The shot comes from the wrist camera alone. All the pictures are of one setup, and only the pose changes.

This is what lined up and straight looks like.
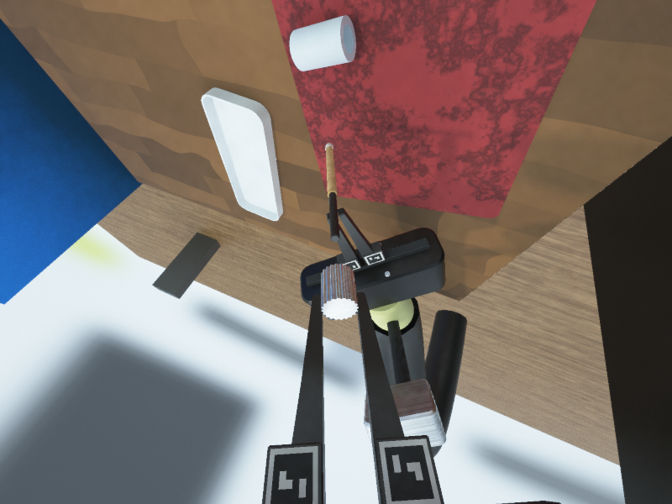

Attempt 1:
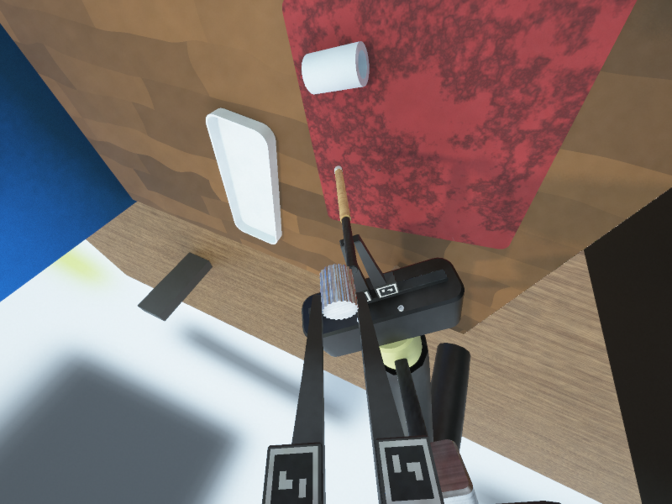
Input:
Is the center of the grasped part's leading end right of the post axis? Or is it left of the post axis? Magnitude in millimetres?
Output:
9 mm left
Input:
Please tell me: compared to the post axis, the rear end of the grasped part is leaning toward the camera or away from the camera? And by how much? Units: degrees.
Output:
10° away
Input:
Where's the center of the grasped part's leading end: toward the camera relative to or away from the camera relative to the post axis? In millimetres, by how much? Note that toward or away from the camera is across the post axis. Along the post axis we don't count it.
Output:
0 mm
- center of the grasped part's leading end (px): (336, 274)
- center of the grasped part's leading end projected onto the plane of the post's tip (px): (335, 272)

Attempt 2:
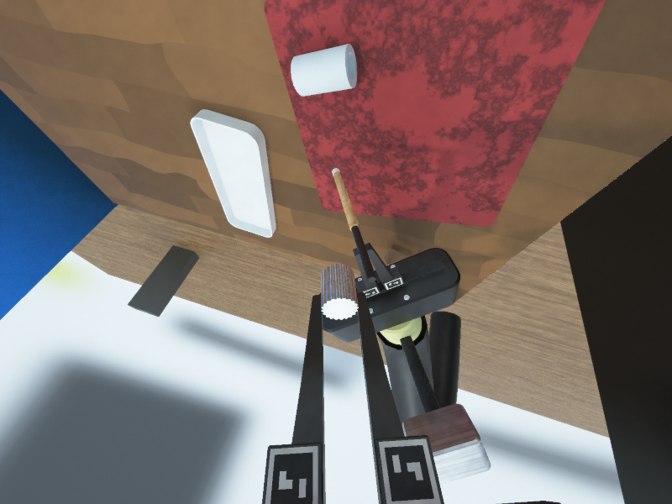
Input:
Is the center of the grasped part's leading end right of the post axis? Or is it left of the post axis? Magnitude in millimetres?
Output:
17 mm left
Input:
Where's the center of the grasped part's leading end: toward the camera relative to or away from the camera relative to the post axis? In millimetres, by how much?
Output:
22 mm toward
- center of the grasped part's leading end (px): (337, 274)
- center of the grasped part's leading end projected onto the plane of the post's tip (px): (335, 262)

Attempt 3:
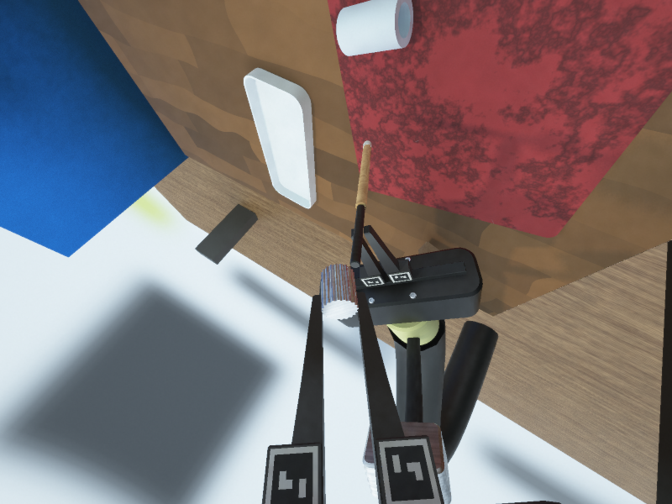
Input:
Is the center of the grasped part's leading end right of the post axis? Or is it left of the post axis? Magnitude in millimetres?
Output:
8 mm left
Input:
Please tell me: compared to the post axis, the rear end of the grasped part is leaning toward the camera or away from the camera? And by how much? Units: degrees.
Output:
2° toward
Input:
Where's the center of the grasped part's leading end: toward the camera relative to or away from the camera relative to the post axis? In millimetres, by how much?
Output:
0 mm
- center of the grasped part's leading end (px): (337, 274)
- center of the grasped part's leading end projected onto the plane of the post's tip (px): (339, 262)

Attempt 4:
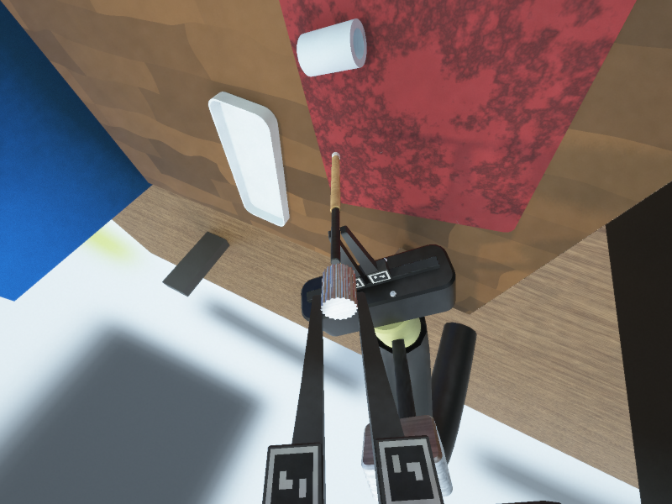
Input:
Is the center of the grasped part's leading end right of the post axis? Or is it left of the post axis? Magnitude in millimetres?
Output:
2 mm right
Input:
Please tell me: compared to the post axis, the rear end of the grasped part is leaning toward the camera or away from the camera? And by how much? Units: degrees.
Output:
0°
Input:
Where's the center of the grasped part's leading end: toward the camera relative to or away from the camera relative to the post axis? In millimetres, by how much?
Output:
1 mm toward
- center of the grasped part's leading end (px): (338, 275)
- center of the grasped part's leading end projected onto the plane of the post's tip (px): (338, 261)

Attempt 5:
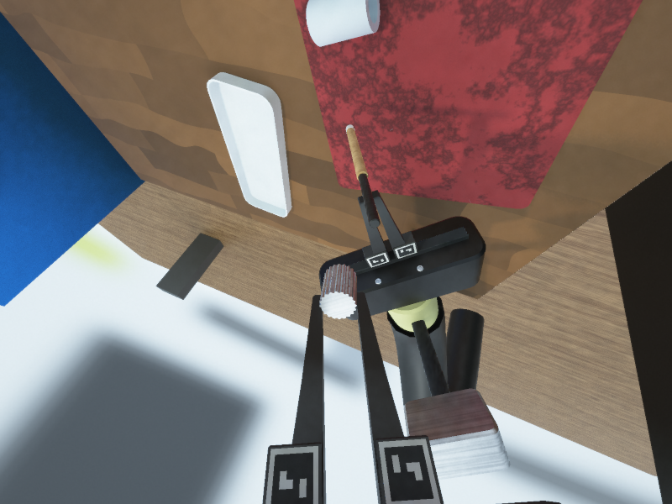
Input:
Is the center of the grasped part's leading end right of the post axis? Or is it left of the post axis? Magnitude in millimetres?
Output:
21 mm left
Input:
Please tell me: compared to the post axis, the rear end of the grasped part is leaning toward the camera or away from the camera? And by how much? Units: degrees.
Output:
11° toward
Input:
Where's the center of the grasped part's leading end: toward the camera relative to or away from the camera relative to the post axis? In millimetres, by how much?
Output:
20 mm away
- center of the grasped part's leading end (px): (340, 277)
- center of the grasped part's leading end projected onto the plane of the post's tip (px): (339, 258)
